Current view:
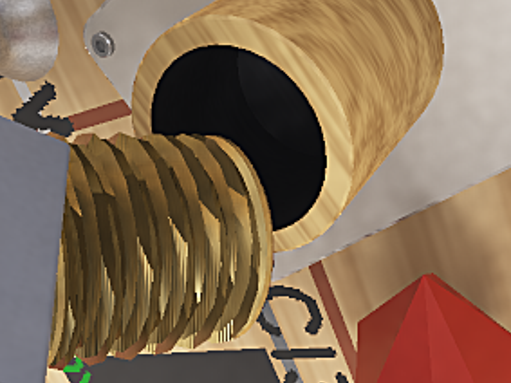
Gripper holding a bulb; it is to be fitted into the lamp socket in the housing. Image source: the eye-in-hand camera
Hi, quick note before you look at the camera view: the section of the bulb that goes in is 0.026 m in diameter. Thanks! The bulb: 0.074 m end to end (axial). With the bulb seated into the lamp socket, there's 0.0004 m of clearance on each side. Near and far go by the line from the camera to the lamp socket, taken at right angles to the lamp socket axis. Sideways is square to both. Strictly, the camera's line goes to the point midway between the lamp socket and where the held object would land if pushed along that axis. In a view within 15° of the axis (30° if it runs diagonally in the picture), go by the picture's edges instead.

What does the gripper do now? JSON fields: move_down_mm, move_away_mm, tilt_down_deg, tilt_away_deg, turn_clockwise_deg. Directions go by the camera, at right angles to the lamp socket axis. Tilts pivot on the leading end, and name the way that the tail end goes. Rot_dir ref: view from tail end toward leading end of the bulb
{"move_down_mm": -7.4, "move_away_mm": 0.0, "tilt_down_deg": 33, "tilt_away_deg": -11, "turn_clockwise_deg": 0}
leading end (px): (219, 239)
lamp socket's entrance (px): (234, 145)
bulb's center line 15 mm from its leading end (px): (106, 248)
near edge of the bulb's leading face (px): (263, 189)
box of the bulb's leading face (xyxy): [175, 141, 273, 333]
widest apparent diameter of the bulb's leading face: 192 px
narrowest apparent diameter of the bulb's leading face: 97 px
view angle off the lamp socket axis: 38°
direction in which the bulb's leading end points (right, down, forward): [0.84, -0.13, 0.52]
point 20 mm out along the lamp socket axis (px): (155, 214)
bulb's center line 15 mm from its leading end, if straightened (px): (154, 305)
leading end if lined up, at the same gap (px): (178, 194)
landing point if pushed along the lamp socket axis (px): (272, 186)
